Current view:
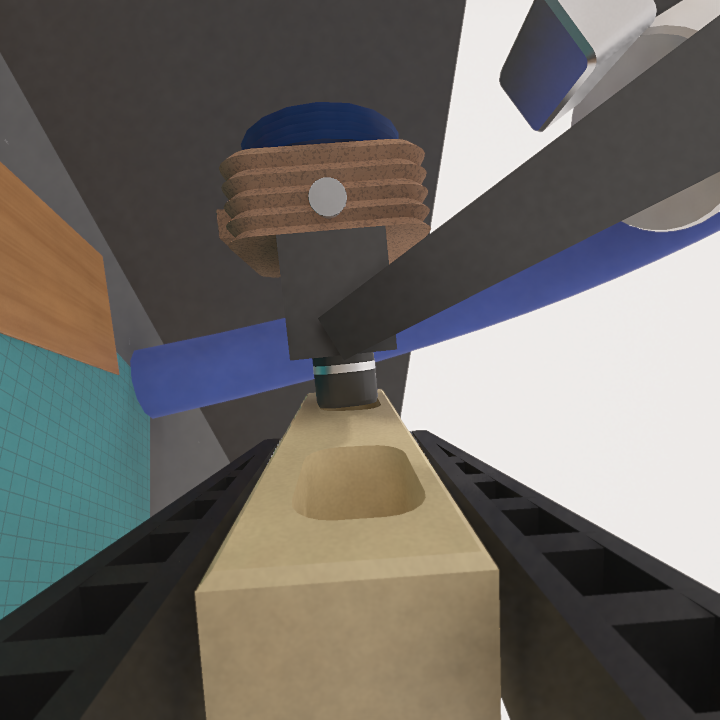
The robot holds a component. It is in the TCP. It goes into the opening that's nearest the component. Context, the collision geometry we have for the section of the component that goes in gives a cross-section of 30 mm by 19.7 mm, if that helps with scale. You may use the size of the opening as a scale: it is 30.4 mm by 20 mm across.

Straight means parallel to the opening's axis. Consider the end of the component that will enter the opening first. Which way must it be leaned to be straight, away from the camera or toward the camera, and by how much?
Away from the camera, 2°

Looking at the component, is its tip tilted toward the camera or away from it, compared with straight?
toward

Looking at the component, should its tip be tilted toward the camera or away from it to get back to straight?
away

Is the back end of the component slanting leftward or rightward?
It slants leftward.

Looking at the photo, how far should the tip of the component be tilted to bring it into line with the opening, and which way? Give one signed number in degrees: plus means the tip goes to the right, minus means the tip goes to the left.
-3°

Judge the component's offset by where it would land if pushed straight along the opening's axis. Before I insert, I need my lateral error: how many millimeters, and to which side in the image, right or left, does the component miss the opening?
1 mm, left
